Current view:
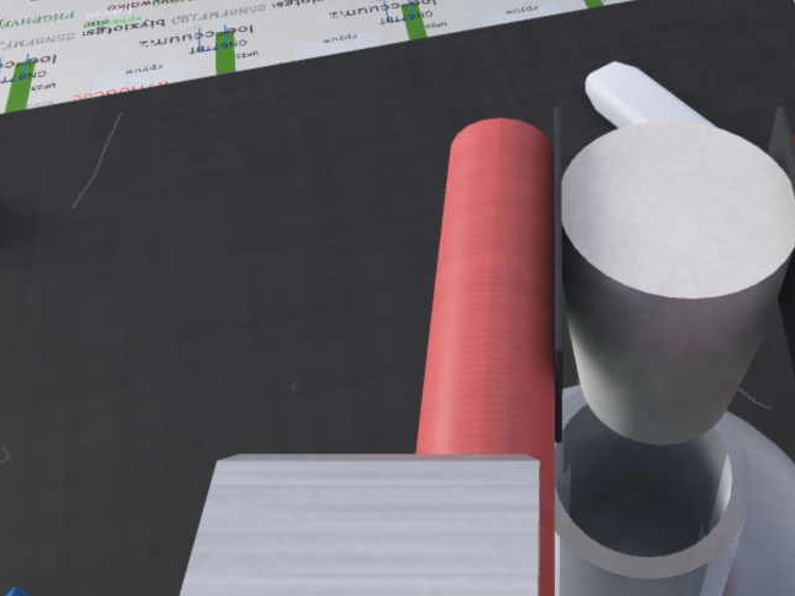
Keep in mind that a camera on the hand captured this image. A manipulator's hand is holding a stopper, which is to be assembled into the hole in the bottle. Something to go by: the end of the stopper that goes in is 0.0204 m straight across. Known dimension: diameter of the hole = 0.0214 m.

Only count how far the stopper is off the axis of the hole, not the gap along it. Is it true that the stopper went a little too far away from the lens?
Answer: Yes

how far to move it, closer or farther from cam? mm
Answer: closer, 2.2 mm

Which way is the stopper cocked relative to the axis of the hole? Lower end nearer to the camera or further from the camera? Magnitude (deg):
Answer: 0°

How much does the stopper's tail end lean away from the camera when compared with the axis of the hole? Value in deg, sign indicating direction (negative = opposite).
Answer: 0
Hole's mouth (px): (642, 467)
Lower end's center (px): (655, 374)
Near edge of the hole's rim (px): (630, 555)
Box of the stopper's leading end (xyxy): [579, 312, 732, 444]
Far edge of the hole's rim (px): (652, 390)
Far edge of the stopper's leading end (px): (663, 313)
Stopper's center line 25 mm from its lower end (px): (675, 222)
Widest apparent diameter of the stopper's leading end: 154 px
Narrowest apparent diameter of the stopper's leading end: 130 px
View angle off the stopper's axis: 33°
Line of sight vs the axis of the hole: 28°
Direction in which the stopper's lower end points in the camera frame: [0.00, 0.73, 0.68]
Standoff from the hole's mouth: 16.7 mm
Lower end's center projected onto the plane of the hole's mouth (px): (645, 451)
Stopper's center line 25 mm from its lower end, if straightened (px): (675, 222)
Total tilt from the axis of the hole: 0°
